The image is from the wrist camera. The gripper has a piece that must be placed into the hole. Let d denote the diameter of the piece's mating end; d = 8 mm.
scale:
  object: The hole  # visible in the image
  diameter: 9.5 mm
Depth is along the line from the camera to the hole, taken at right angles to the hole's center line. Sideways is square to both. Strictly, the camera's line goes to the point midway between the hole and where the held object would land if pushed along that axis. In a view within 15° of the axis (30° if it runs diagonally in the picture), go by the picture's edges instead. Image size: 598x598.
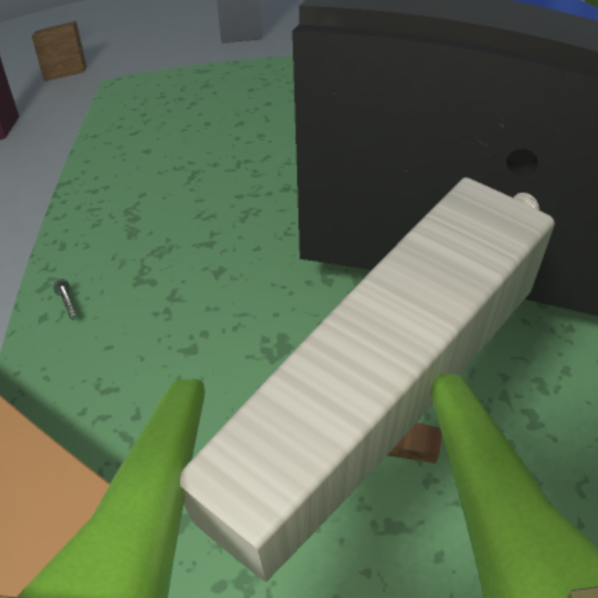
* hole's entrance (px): (522, 162)
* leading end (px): (526, 205)
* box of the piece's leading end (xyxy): [513, 192, 539, 218]
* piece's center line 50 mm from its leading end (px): (436, 304)
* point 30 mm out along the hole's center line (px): (528, 217)

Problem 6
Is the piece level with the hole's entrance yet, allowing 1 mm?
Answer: no
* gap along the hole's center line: 22.6 mm
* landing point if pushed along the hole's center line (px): (521, 165)

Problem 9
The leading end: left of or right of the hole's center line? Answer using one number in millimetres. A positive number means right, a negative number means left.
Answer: -0.4

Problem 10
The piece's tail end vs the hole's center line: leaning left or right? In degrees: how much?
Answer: left, 24°

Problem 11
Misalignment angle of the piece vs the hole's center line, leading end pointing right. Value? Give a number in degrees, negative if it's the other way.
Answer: 24

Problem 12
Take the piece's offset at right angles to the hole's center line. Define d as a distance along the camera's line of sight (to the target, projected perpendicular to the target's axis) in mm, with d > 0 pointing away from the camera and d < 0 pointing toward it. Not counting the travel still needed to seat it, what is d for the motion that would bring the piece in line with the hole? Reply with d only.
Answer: -1.0
